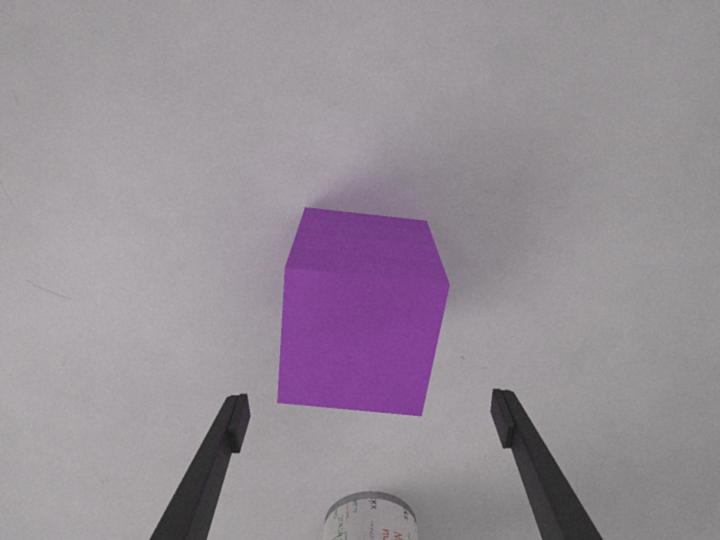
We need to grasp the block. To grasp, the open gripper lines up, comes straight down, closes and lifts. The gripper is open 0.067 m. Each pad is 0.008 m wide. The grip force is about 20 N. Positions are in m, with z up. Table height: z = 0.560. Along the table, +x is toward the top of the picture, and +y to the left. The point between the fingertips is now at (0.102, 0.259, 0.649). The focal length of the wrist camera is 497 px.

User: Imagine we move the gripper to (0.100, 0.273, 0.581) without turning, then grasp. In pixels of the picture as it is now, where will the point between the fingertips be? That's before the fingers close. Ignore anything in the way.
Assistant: (333, 293)

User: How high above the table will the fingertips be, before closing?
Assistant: 0.021 m

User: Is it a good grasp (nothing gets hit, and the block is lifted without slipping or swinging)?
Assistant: No.

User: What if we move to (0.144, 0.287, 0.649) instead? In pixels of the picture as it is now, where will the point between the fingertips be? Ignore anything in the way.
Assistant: (255, 264)

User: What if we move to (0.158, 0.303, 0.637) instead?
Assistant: (196, 195)

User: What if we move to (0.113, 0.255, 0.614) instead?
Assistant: (380, 307)

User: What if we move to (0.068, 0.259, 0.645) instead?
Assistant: (368, 481)
